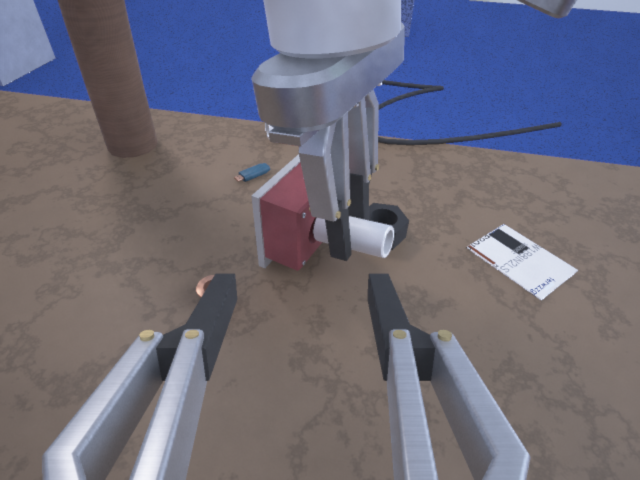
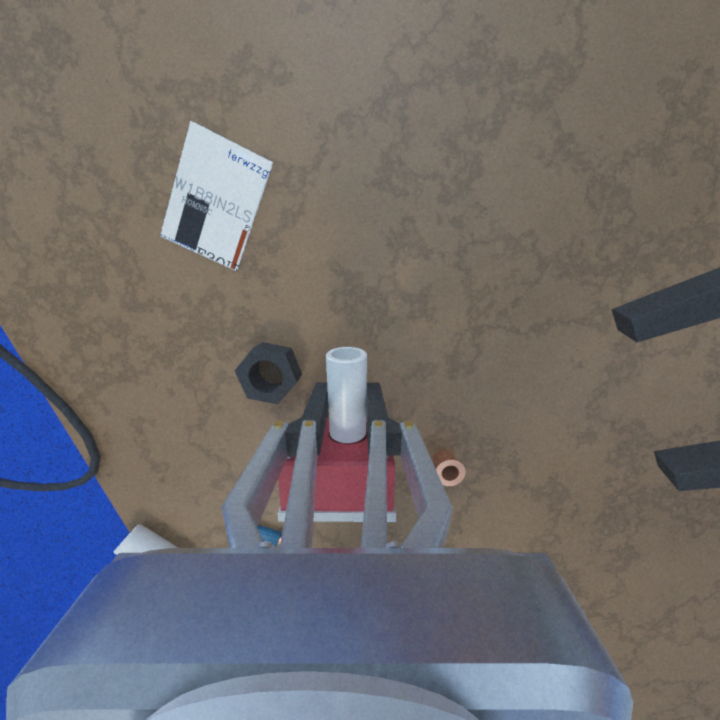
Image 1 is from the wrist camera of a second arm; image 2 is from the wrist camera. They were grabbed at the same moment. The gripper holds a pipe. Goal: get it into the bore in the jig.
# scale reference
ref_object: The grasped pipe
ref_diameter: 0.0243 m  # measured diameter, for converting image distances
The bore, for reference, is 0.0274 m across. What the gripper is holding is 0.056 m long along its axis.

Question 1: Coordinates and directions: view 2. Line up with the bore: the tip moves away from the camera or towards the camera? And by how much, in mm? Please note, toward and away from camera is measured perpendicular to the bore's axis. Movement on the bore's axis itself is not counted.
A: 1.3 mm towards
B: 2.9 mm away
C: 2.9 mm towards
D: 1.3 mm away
B
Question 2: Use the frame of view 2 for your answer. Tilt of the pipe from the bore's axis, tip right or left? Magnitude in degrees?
right, 1°
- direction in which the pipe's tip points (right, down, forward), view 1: [-0.87, -0.23, 0.43]
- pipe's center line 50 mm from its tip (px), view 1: [381, 240]
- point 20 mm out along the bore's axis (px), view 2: [348, 406]
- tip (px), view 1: [321, 225]
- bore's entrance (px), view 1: [317, 227]
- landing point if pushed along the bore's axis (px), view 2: [348, 435]
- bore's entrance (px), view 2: [348, 433]
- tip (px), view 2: [347, 431]
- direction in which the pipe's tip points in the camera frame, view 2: [0.00, 0.92, 0.39]
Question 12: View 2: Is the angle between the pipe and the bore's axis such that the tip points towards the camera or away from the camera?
away
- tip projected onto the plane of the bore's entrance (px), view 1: [317, 224]
